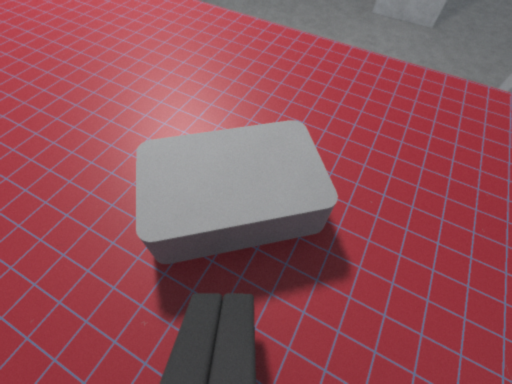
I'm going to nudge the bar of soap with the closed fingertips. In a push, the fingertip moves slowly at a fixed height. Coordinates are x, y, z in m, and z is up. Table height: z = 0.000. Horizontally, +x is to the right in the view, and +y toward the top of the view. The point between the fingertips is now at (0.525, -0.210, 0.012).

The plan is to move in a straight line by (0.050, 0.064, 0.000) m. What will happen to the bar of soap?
It slides, and turns counterclockwise by about 25° (seen from above).
